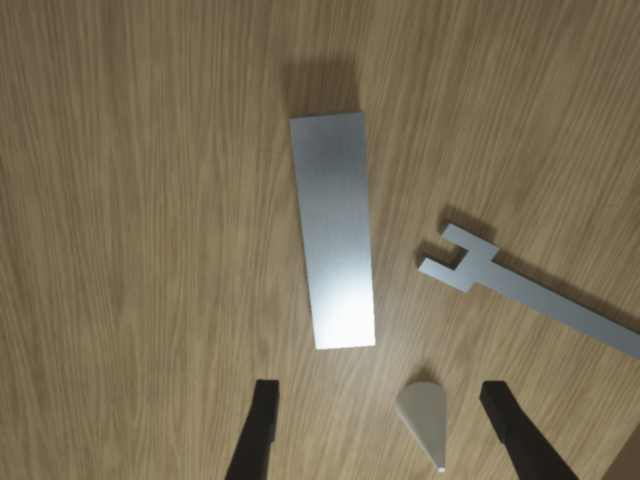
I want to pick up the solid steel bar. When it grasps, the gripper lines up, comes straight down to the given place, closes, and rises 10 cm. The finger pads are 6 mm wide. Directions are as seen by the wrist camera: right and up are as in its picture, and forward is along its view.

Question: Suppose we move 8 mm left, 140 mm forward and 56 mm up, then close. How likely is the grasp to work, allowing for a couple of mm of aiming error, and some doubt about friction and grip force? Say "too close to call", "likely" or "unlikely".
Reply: too close to call

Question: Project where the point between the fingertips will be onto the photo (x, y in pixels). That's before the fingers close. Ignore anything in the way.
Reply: (339, 236)

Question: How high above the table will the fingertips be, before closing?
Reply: 10 mm
